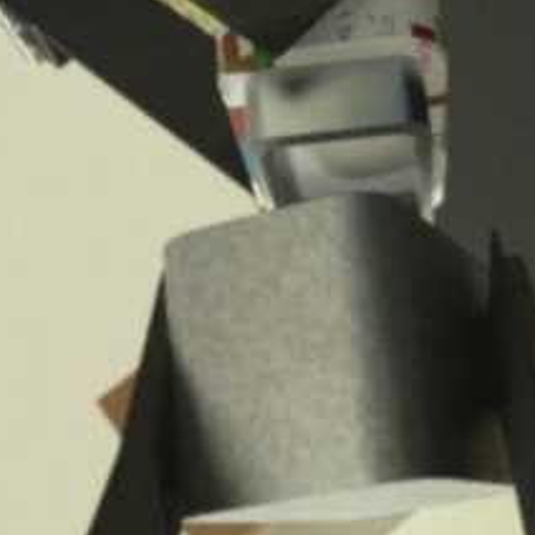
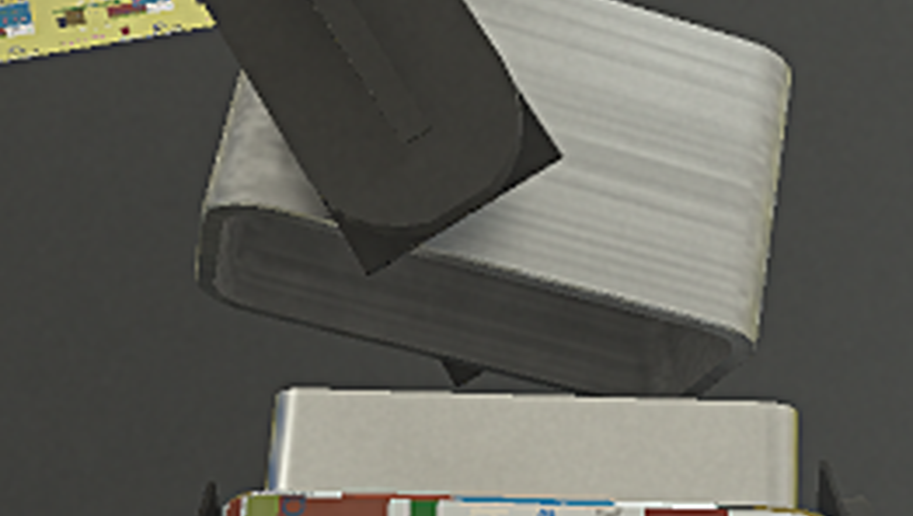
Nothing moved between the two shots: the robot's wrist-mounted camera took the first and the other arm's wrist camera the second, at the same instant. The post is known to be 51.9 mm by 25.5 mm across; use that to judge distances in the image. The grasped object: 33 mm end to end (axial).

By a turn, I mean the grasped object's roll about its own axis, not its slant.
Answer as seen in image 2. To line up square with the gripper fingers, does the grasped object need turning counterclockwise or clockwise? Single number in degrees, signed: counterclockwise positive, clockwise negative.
22
